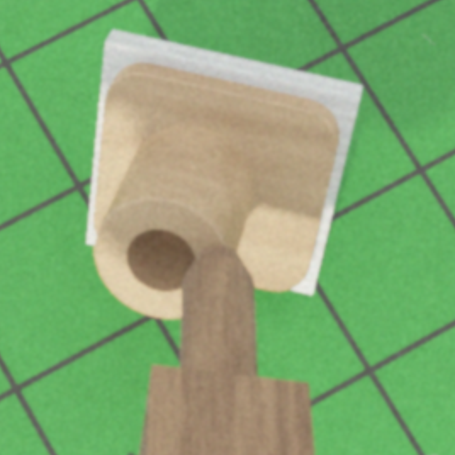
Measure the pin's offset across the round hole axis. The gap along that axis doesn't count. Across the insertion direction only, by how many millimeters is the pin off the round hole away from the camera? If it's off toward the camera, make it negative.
-4.3 mm
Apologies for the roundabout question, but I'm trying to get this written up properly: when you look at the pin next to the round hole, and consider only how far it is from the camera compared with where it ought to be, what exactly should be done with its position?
Move it farther from the camera
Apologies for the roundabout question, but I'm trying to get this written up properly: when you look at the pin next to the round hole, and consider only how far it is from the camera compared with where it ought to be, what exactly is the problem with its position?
It's too close to the camera
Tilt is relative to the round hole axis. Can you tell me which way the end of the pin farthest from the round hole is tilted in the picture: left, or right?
Right
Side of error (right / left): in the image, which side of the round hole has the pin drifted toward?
Right
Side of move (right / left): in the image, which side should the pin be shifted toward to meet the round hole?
Left
